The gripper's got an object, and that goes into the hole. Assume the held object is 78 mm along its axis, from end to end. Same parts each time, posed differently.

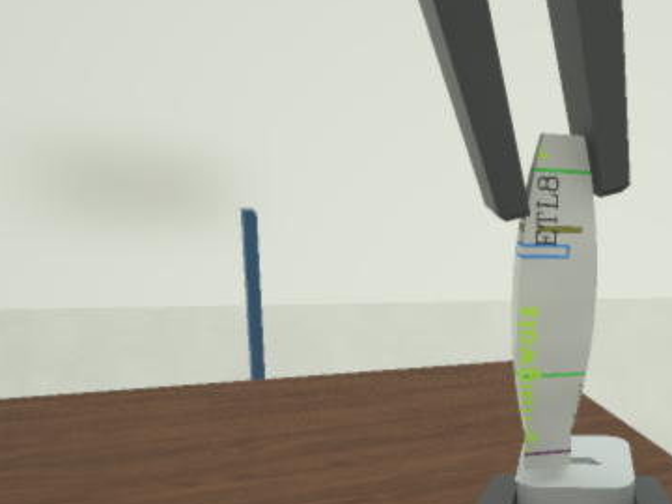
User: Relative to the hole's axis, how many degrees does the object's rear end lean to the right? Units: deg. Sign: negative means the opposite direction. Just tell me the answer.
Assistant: 3
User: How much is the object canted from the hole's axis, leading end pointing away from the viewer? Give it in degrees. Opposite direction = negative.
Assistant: 1
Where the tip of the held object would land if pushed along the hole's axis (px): x=545, y=468

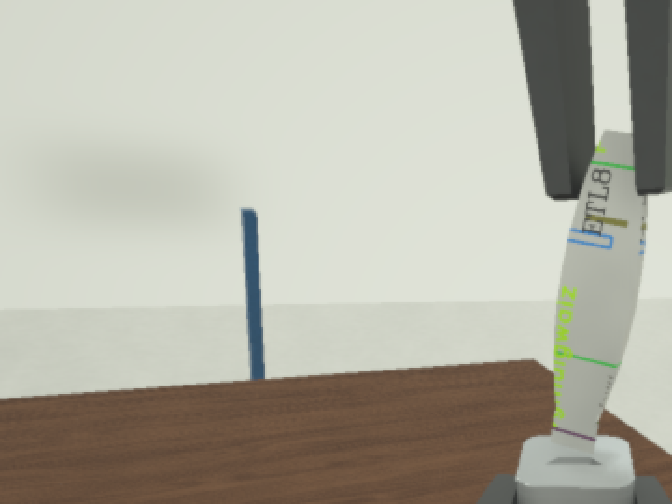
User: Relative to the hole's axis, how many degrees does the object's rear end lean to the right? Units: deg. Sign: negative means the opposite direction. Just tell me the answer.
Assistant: 8
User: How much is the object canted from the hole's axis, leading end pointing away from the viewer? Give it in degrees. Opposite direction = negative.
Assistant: 0
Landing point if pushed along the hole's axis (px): x=572, y=455

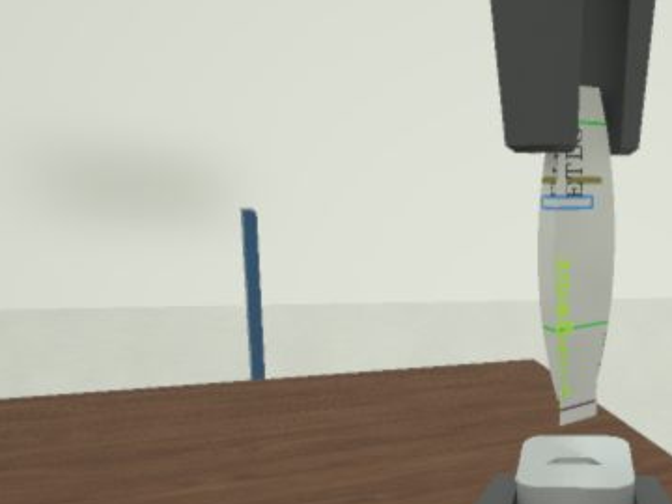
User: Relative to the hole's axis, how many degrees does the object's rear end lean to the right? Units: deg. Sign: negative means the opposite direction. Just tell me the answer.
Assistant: 0
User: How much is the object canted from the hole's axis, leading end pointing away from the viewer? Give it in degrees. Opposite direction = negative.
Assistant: 0
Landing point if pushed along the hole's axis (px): x=574, y=457

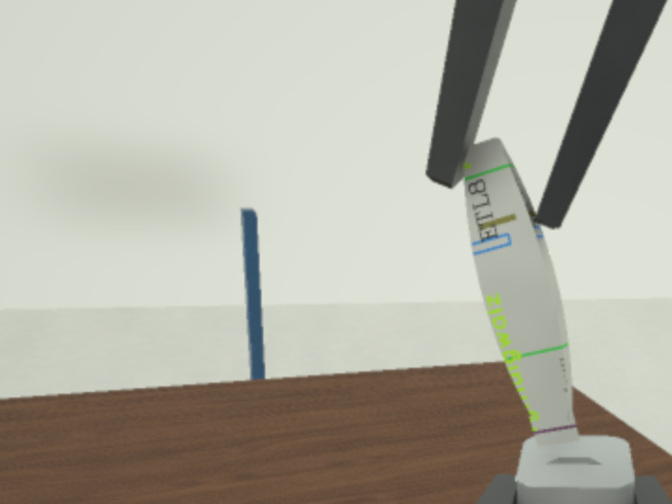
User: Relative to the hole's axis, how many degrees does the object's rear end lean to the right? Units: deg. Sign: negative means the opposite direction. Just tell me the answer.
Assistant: -14
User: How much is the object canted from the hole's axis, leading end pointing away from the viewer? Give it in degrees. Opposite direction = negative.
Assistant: -9
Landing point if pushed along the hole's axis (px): x=560, y=454
